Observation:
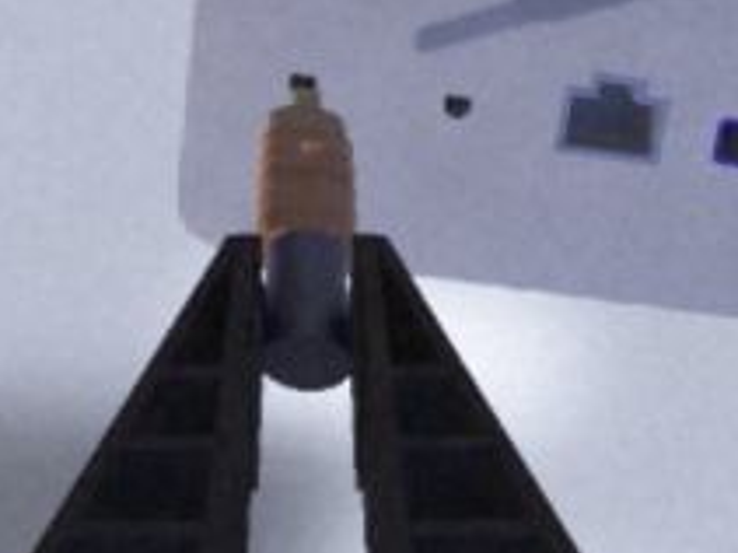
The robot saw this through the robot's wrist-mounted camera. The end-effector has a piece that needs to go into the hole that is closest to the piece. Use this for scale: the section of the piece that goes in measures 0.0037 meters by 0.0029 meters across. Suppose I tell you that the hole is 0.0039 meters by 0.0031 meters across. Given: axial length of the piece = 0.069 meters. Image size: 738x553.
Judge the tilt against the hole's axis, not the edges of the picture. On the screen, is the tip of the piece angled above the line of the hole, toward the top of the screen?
Yes
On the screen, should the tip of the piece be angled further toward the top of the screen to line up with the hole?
No
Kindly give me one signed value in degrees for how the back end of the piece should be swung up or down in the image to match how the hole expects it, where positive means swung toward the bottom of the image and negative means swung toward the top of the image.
-9°
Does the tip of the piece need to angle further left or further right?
Further right
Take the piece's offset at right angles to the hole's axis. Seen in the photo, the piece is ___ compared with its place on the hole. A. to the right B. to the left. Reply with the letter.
A
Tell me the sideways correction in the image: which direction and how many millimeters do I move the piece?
Left, 1 mm
